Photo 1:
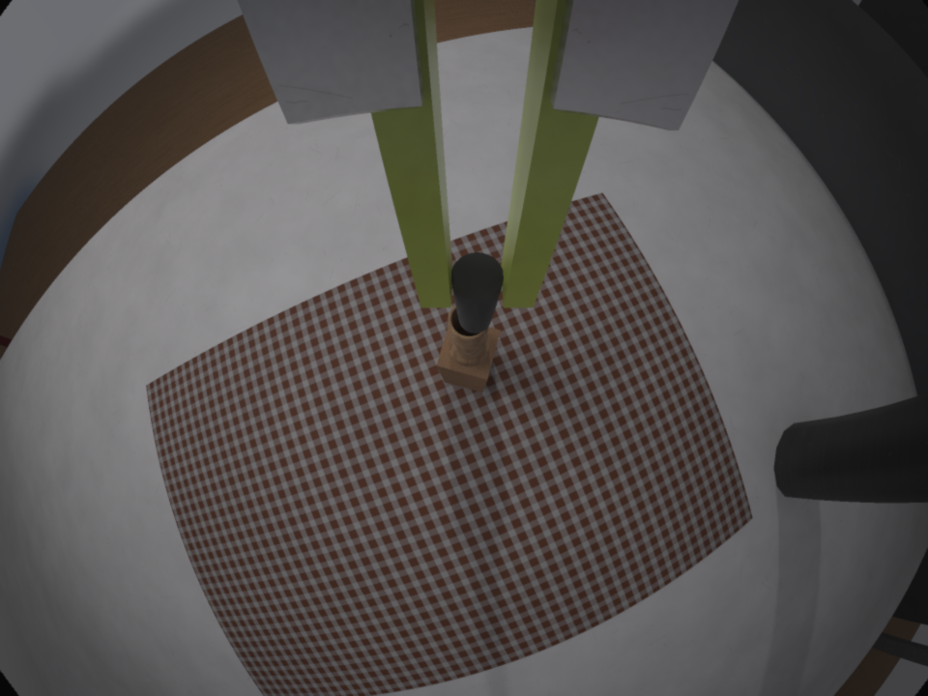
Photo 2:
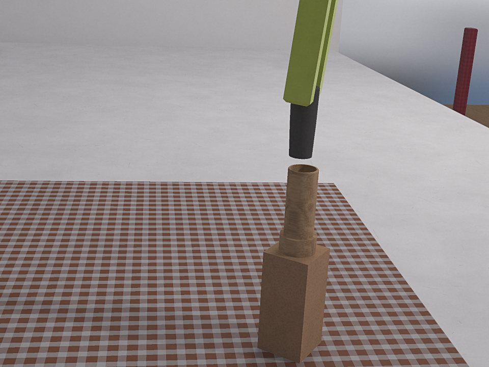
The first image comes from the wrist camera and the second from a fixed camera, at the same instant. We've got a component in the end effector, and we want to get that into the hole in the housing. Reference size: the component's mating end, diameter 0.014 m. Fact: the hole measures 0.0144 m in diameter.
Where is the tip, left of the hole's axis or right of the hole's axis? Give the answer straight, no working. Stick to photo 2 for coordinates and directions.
left
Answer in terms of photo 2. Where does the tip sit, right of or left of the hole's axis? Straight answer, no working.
left
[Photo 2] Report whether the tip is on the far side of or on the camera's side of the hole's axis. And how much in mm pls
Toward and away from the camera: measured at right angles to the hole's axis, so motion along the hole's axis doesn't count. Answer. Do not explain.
camera's side, 2.0 mm
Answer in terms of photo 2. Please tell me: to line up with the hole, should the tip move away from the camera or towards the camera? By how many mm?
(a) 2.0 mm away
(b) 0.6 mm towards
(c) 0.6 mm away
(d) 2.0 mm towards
a
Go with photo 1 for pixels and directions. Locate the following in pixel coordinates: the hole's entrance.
[468, 319]
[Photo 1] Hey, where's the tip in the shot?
[475, 317]
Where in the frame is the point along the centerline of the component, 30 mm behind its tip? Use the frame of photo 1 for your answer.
[476, 285]
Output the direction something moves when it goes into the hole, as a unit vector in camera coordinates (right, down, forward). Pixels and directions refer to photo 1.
[0.00, 0.25, 0.97]
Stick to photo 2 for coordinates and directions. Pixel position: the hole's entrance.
[303, 168]
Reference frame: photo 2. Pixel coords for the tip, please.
[300, 155]
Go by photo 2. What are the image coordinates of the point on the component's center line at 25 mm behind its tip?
[303, 109]
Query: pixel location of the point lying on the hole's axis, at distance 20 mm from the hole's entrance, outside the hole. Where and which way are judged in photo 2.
[306, 132]
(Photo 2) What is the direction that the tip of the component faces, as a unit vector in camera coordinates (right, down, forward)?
[-0.05, 0.95, 0.32]
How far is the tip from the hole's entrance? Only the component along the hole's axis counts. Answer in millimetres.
7.5 mm
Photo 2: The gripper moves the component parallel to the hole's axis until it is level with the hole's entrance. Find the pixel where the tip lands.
[299, 169]
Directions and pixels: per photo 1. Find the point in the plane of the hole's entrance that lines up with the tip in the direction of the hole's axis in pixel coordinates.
[474, 323]
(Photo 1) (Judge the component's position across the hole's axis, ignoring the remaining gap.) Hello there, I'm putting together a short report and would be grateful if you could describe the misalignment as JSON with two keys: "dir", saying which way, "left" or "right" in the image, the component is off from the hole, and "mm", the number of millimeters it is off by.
{"dir": "right", "mm": 2.4}
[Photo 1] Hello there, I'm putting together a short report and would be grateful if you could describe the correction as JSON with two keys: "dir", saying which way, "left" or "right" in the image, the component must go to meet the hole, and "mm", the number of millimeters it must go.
{"dir": "left", "mm": 2.4}
